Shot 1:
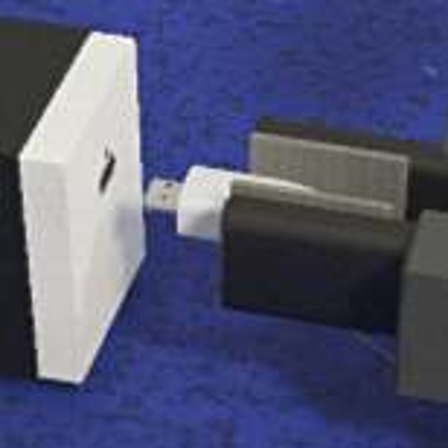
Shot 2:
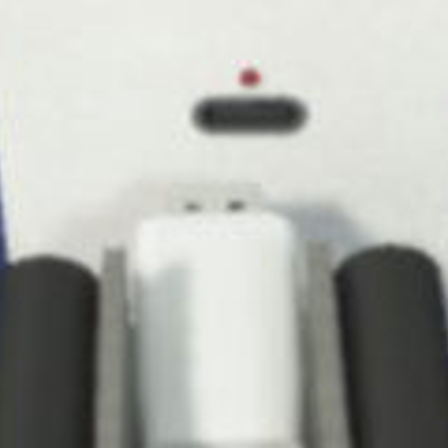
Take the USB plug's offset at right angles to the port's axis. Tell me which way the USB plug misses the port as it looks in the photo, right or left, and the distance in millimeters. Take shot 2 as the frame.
Left, 3.1 millimeters

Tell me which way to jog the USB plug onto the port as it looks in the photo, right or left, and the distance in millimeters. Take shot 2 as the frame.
Right, 3.1 millimeters

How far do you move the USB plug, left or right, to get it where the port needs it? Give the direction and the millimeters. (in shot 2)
3.1 mm right

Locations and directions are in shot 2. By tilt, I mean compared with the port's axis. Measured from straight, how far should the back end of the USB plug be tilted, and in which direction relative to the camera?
2°, toward the camera

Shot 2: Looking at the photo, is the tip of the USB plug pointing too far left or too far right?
It's pointing too far left.

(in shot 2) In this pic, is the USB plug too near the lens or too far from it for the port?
Too far
